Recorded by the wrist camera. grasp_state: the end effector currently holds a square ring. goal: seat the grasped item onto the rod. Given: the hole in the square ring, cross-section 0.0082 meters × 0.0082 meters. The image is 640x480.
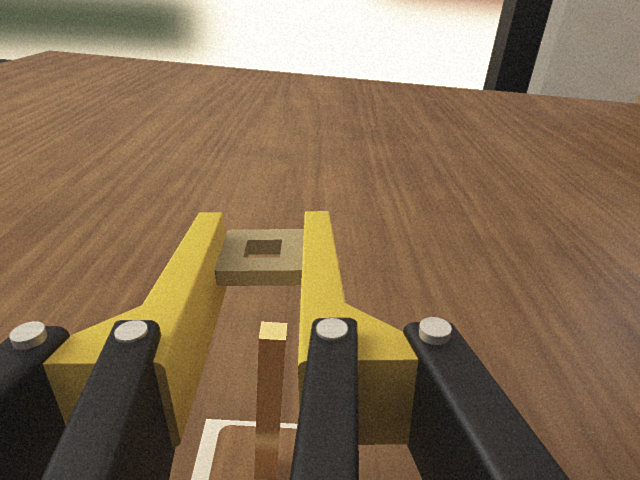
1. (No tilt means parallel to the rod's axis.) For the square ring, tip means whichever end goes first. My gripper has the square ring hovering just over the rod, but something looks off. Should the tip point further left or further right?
Further left.

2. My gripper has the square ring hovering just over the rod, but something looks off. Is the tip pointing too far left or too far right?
Too far right.

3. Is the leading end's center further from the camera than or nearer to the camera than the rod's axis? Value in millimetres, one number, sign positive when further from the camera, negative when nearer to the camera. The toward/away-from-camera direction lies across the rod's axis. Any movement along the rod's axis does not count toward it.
-5.7

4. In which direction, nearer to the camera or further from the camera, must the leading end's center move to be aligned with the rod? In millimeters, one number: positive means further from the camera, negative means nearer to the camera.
+5.7

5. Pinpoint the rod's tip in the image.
(273, 330)

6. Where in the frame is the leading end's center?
(264, 263)

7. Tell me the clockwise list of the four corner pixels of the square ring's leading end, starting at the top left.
(229, 243), (306, 243), (304, 285), (215, 286)

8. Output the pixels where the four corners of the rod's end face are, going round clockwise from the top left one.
(261, 321), (287, 323), (285, 340), (258, 338)

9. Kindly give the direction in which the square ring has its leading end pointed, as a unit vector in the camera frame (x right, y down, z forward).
[0.01, 0.88, 0.48]

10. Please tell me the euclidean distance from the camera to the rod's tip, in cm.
13.2 cm

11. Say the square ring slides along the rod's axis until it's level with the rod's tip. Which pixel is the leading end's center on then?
(261, 344)

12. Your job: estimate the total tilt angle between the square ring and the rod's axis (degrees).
5 deg
